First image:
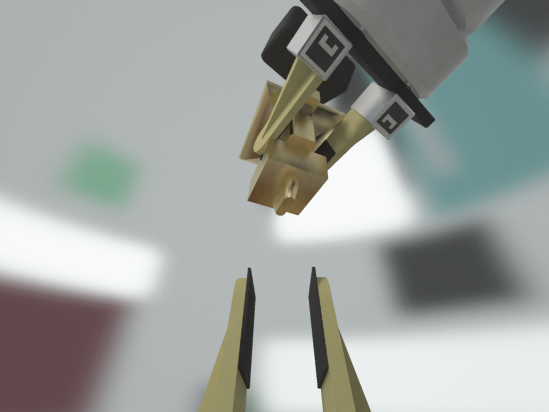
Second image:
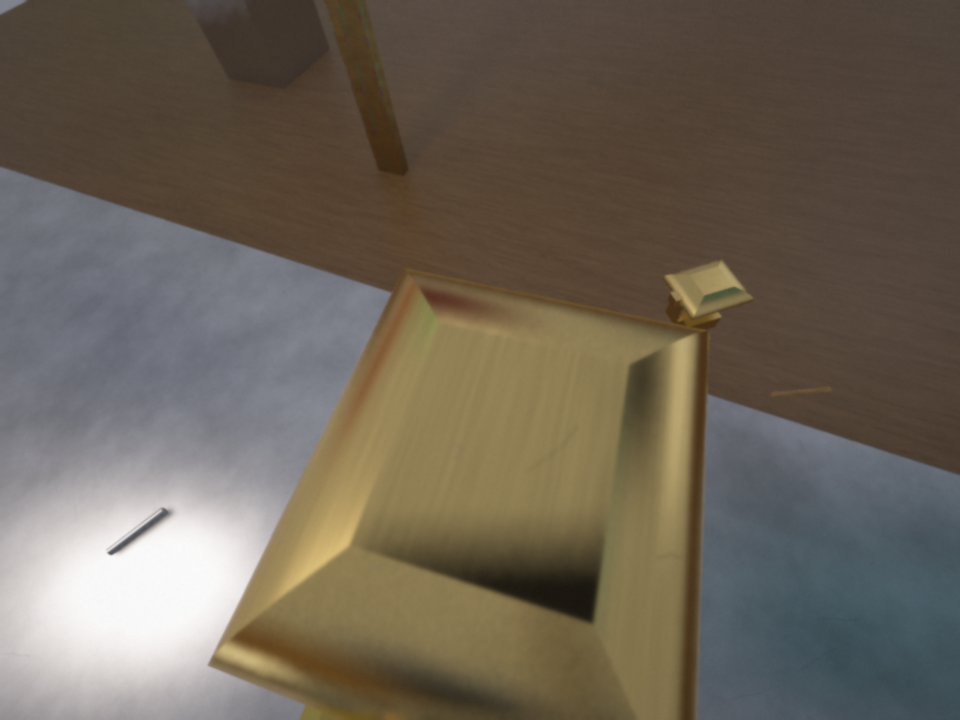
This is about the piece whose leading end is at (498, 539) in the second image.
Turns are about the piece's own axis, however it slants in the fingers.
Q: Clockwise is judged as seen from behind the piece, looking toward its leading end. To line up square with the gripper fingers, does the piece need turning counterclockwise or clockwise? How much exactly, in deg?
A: 16 degrees counterclockwise
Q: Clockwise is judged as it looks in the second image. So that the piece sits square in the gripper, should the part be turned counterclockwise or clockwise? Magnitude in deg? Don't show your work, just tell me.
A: 16 degrees counterclockwise
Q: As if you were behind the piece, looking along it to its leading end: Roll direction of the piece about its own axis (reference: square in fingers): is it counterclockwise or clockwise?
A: Clockwise
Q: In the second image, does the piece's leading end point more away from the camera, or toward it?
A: Away
